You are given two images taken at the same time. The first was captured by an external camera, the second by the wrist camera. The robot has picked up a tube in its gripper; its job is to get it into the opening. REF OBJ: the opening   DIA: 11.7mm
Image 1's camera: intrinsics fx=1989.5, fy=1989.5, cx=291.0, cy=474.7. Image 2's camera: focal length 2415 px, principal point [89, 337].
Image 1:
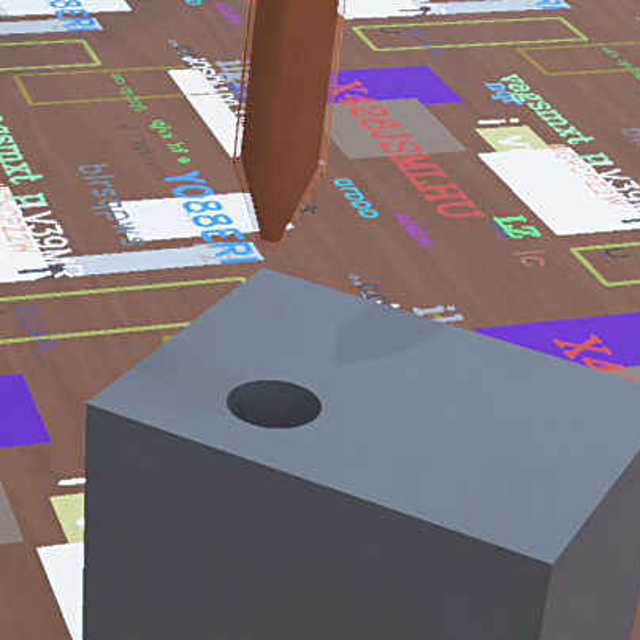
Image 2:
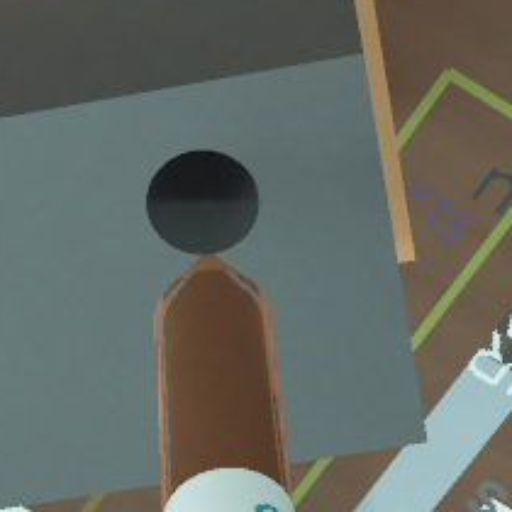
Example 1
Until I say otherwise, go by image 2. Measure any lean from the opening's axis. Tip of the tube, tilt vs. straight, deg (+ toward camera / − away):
7°

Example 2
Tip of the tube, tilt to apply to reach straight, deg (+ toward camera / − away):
-7°

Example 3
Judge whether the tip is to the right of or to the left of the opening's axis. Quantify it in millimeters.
0.6 mm right

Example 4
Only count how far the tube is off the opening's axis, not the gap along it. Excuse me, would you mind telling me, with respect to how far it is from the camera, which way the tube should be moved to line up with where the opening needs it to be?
Farther from the camera

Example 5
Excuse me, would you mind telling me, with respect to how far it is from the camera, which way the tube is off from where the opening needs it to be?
Too near the camera

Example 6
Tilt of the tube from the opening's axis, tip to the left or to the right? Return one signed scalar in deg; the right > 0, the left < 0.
-3

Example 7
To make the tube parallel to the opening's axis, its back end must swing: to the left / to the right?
Left
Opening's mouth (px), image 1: [274, 403]
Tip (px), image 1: [269, 245]
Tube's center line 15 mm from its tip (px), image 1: [284, 118]
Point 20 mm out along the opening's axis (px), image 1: [285, 256]
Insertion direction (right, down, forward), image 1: [-0.07, 0.84, 0.54]
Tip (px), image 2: [208, 266]
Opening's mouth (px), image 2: [202, 202]
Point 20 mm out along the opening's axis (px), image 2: [201, 281]
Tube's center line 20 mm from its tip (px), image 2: [217, 381]
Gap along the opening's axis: 22.0 mm
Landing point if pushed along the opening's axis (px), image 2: [208, 180]
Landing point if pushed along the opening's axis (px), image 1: [257, 409]

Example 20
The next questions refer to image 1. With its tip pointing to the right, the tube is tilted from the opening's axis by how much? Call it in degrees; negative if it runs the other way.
-2

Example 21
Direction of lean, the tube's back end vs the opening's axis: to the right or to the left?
Right
